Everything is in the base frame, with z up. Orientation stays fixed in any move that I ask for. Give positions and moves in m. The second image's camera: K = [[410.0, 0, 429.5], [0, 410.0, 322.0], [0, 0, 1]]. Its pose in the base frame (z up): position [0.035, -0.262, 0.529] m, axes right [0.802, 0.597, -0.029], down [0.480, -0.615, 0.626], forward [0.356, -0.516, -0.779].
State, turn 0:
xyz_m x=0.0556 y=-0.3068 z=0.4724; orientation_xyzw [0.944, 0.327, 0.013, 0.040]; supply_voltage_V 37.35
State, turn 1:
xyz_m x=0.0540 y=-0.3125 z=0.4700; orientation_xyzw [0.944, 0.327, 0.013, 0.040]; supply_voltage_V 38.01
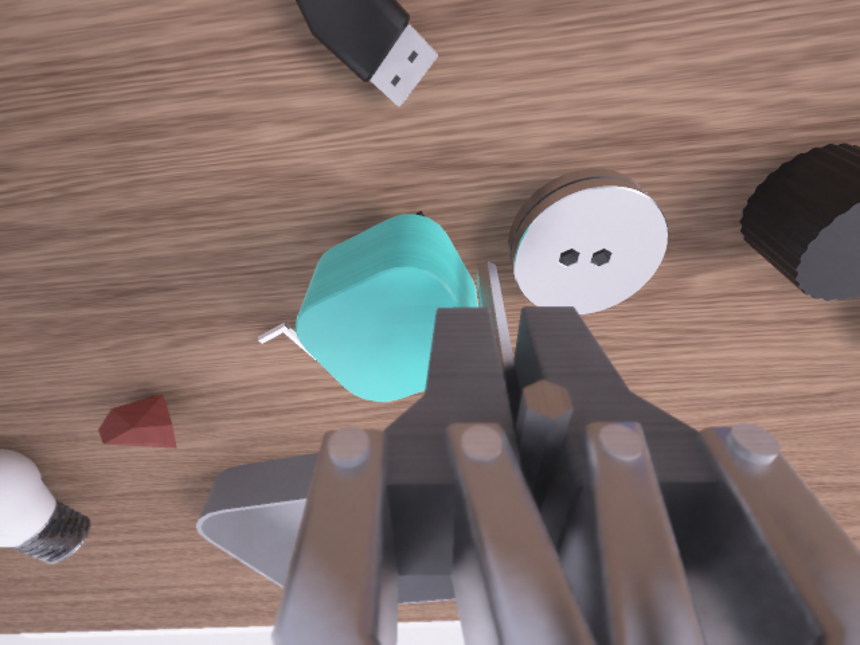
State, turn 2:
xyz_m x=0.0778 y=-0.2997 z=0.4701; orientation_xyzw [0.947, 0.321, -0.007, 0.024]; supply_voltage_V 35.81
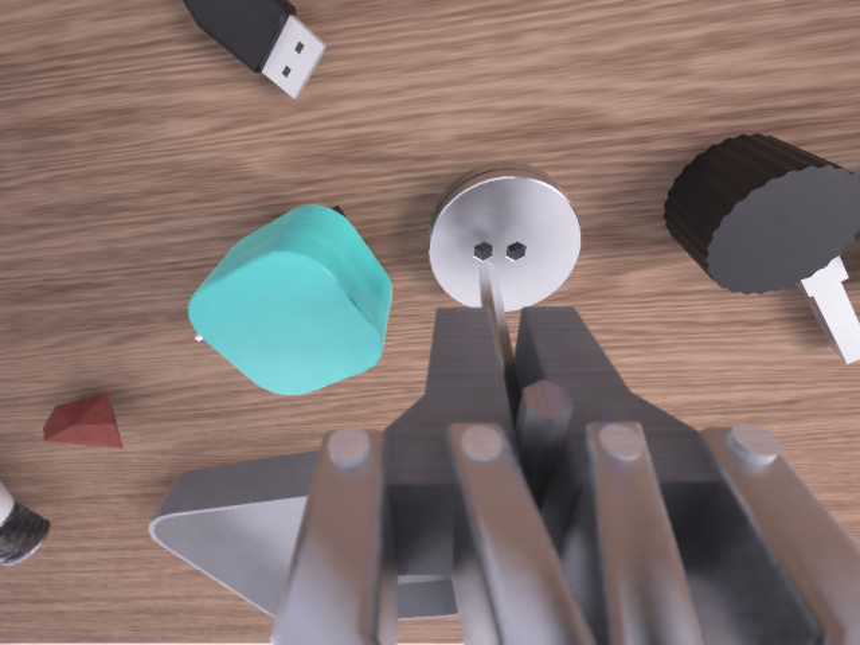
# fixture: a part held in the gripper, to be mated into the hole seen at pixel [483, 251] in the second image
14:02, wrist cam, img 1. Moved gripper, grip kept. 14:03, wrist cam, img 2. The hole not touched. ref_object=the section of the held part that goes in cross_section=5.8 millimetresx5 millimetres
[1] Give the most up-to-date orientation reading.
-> [0.947, 0.321, -0.007, 0.024]
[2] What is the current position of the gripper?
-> x=0.0778 y=-0.2997 z=0.4701
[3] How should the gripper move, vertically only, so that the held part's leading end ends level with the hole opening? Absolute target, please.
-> x=0.0778 y=-0.2997 z=0.4605
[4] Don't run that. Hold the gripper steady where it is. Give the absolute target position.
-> x=0.0778 y=-0.2997 z=0.4701
